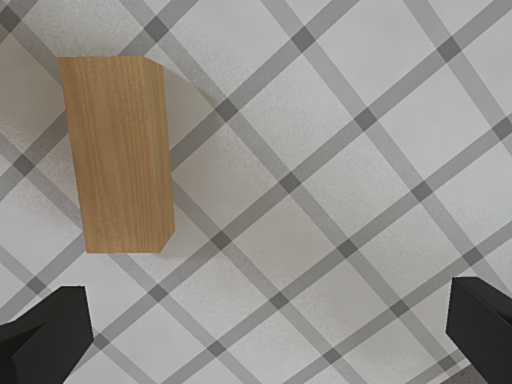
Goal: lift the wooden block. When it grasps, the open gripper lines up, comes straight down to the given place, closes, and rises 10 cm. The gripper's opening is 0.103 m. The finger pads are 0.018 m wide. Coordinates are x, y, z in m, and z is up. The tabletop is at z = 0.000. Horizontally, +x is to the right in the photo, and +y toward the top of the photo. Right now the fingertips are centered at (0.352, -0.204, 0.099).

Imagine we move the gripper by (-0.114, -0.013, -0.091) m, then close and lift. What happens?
A finger hits the wooden block on the way in.

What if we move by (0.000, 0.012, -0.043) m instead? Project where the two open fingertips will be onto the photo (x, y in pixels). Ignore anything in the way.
(139, 223) and (392, 216)

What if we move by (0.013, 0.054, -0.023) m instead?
(145, 120) and (472, 110)

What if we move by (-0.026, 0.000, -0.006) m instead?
(14, 300) and (349, 293)

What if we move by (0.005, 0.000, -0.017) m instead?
(130, 283) and (435, 276)

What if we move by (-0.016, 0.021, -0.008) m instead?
(41, 234) and (387, 225)

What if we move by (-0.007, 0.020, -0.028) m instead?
(103, 216) and (392, 208)
